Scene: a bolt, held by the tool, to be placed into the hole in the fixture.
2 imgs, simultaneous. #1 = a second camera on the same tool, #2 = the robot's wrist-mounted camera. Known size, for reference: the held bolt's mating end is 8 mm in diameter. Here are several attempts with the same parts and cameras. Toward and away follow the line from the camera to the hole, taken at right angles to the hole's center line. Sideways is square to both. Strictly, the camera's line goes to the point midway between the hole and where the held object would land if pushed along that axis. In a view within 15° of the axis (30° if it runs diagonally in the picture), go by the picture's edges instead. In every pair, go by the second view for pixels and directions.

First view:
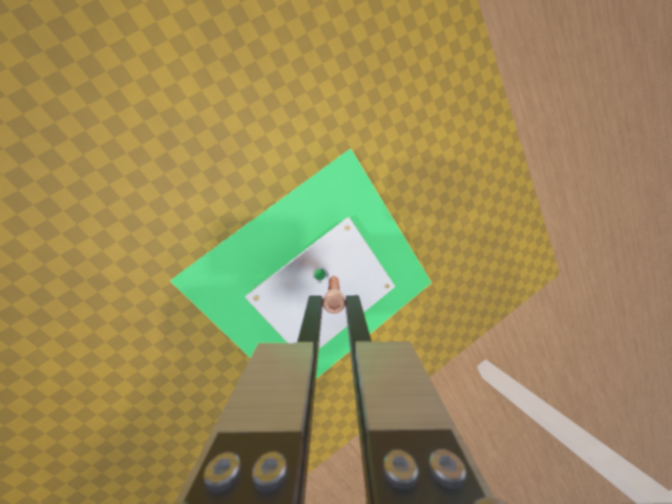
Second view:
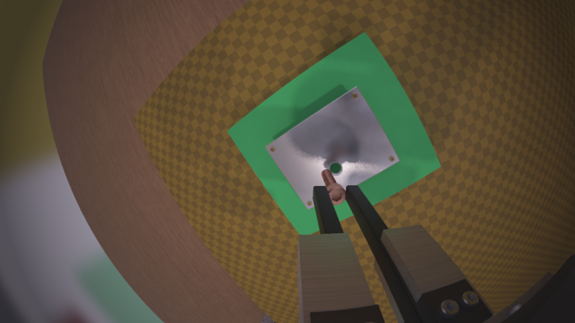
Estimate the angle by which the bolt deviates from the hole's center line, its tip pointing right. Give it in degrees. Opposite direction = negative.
-14.6
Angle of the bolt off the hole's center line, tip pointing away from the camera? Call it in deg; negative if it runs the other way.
2.4
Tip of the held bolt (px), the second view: [326, 173]
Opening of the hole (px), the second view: [335, 168]
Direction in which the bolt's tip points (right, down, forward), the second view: [0.00, -0.27, 0.96]

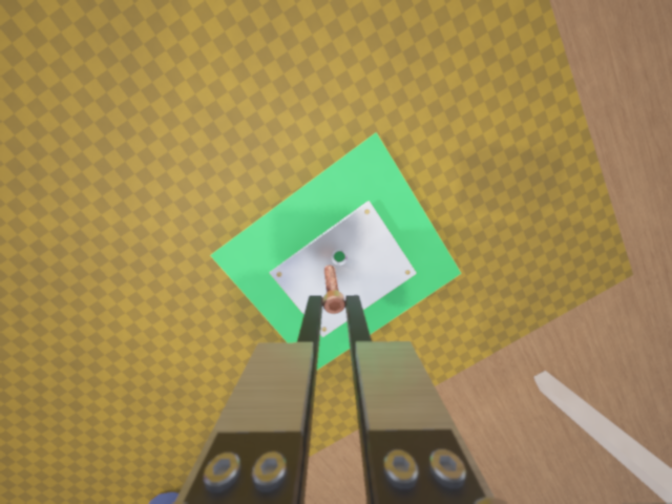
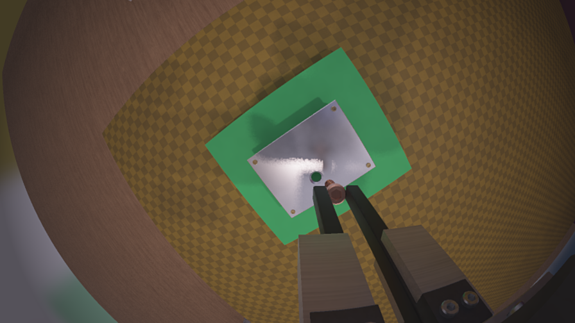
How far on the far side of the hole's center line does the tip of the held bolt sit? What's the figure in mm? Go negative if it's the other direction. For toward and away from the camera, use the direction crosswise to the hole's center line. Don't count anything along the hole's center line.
-0.3
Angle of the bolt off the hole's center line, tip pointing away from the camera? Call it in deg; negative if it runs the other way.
12.4
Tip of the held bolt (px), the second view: [329, 184]
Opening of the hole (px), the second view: [316, 177]
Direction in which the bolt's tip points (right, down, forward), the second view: [0.08, -0.03, 1.00]

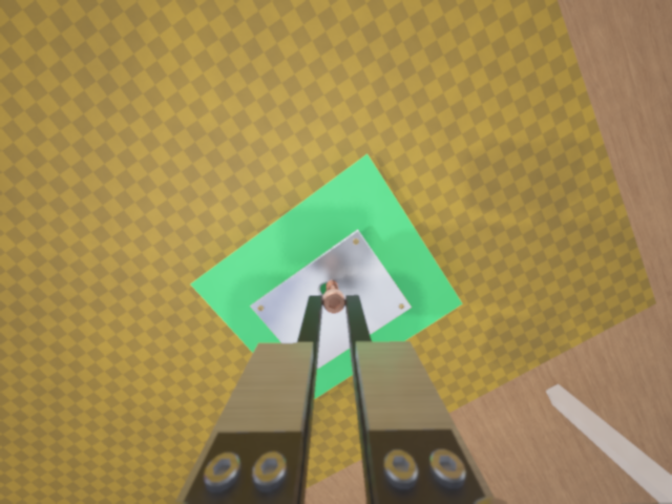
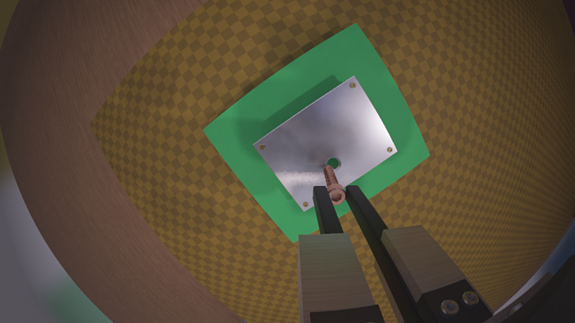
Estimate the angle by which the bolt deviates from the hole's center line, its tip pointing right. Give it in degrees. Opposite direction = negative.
3.1
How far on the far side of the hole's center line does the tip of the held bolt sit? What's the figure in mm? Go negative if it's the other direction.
1.5
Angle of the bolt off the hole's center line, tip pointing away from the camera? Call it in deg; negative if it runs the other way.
-5.5
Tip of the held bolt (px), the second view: [328, 169]
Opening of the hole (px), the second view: [333, 164]
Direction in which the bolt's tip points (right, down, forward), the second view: [0.04, -0.36, 0.93]

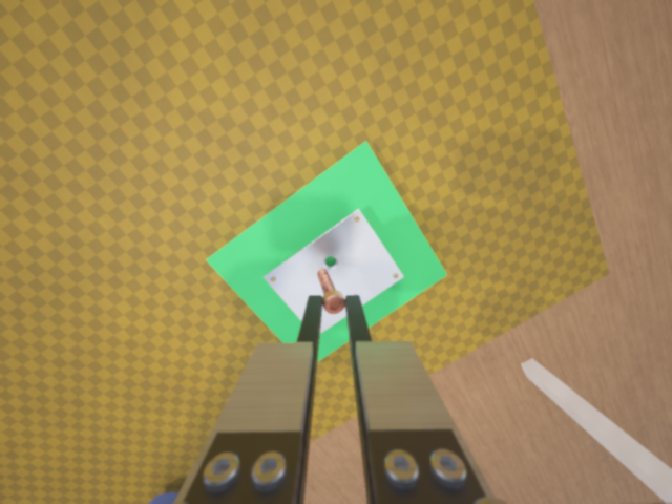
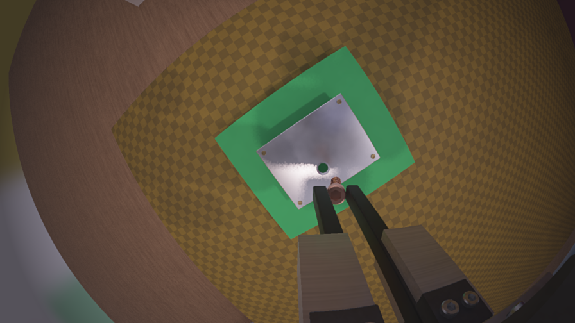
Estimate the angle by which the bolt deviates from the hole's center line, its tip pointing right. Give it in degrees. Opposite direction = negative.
5.0
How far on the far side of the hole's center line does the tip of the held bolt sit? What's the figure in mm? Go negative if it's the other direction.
4.7
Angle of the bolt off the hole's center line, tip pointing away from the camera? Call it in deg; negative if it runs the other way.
8.4
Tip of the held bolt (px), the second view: [335, 181]
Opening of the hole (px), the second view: [323, 168]
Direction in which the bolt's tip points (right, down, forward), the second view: [0.21, -0.10, 0.97]

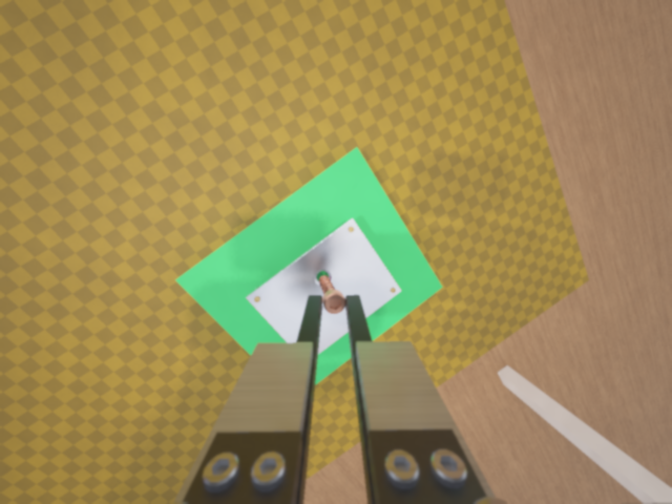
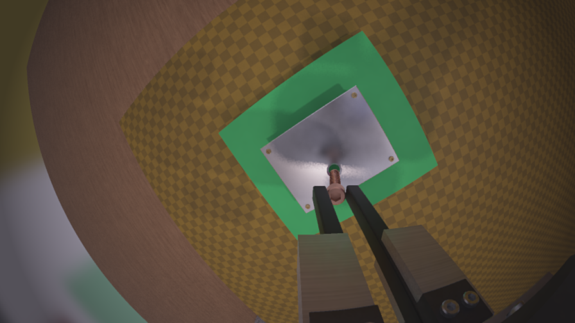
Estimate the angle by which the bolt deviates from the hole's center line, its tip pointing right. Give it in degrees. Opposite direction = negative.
0.0
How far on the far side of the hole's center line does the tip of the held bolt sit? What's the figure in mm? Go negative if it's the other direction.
0.2
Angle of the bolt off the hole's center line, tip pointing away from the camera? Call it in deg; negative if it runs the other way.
0.1
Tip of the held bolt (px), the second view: [334, 173]
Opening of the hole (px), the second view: [334, 170]
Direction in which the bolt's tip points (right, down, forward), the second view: [0.18, -0.26, 0.95]

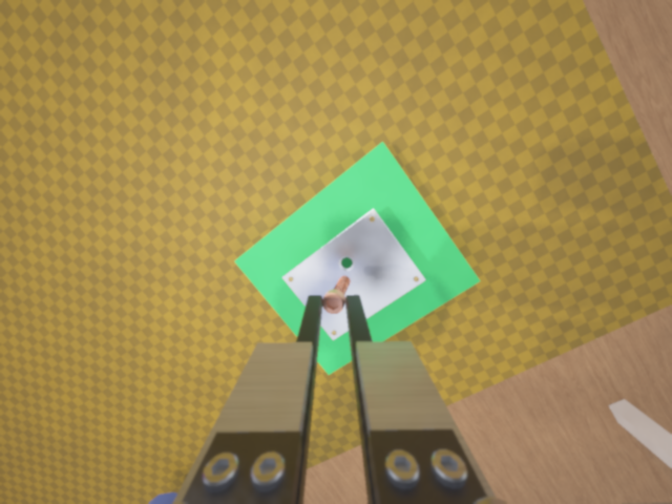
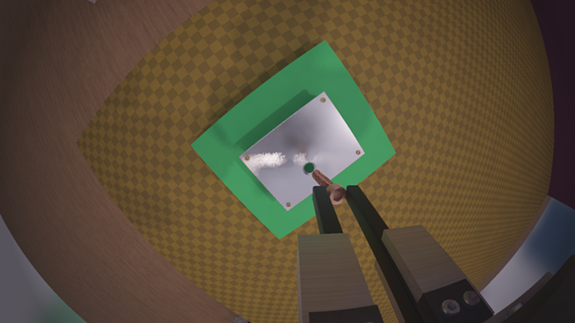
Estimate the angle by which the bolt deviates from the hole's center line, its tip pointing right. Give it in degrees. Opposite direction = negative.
-5.6
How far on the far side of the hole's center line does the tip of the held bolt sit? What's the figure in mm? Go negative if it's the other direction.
-4.5
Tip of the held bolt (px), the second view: [316, 174]
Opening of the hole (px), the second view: [309, 168]
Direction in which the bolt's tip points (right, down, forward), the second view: [-0.21, -0.26, 0.94]
